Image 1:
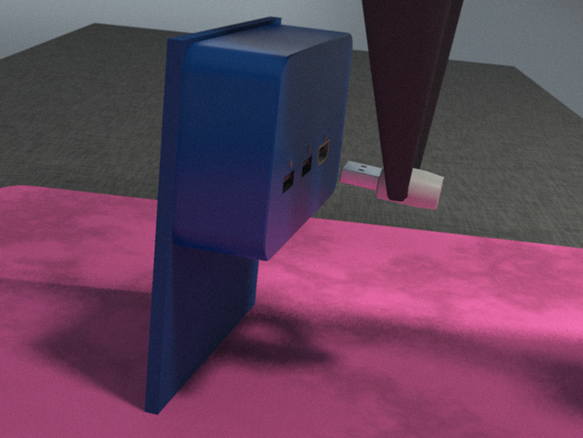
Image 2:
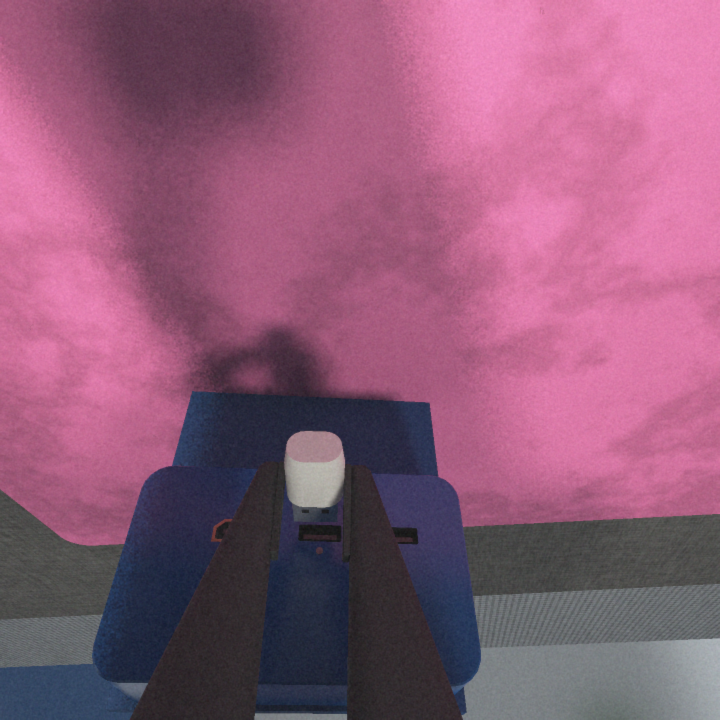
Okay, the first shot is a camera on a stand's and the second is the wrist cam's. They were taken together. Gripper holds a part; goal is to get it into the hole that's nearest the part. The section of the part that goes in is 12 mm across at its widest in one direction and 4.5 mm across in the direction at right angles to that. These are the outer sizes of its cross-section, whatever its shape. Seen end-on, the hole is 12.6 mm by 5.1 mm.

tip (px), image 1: [343, 171]
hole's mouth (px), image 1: [307, 166]
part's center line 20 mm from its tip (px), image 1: [405, 185]
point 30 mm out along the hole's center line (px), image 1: [400, 180]
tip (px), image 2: [315, 514]
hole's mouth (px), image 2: [320, 533]
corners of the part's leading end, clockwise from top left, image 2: [294, 507], [337, 508], [337, 522], [293, 522]
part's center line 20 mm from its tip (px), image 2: [314, 473]
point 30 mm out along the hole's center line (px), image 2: [323, 482]
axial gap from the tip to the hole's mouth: 11.6 mm
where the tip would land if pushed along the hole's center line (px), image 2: [315, 532]
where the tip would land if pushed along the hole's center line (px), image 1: [308, 165]

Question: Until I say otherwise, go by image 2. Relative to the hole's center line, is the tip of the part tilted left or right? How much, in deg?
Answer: 2° right

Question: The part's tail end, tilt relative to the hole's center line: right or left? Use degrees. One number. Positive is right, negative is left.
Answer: -2

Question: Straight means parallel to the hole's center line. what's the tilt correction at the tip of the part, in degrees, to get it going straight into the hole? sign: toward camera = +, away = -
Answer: -5°

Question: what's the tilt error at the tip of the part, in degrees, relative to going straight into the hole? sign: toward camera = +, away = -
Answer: +5°

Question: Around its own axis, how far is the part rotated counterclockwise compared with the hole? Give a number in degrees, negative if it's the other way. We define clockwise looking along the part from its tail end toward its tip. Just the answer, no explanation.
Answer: 0

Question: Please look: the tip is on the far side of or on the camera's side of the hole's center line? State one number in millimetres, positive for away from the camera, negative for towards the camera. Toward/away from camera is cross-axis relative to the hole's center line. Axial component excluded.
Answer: 0.1

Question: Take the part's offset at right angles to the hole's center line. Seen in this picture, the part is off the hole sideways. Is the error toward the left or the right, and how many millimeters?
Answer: Toward the left, 1.5 mm
